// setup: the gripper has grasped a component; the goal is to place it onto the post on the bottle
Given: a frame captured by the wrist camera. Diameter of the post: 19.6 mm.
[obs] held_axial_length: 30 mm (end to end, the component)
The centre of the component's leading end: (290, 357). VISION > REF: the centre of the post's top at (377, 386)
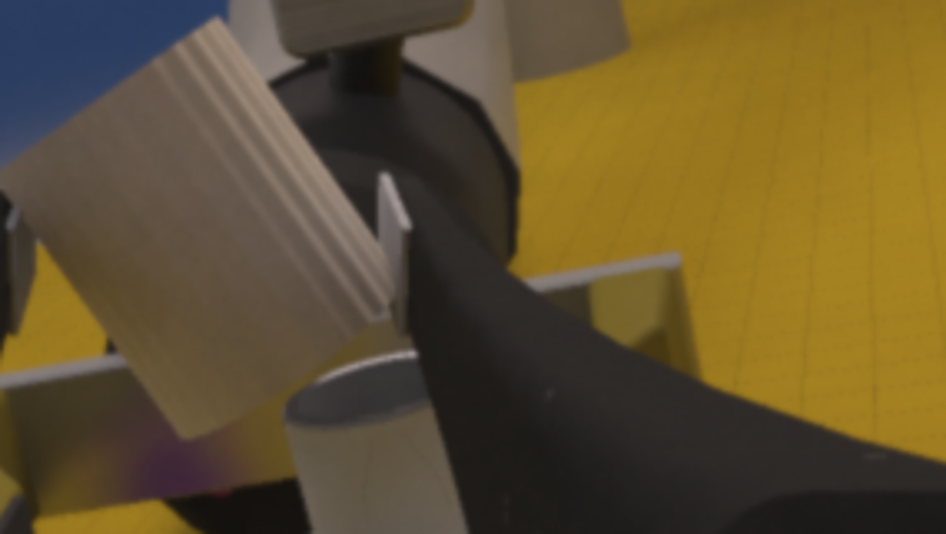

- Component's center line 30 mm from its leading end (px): (107, 100)
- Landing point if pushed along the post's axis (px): (306, 413)
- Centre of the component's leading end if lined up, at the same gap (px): (363, 330)

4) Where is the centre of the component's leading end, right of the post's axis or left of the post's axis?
Left

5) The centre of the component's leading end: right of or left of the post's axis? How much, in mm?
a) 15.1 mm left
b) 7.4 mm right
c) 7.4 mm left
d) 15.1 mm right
c

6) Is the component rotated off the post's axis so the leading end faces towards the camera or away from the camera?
Towards

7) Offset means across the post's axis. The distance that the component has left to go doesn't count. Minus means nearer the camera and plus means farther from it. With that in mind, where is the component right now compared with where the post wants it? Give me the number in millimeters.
-2.7 mm

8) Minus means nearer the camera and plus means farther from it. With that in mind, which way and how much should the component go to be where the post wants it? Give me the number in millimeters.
+2.7 mm

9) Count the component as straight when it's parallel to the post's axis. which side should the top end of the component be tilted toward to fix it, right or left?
right

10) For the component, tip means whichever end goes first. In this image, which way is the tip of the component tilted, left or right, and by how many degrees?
Right, 20 degrees
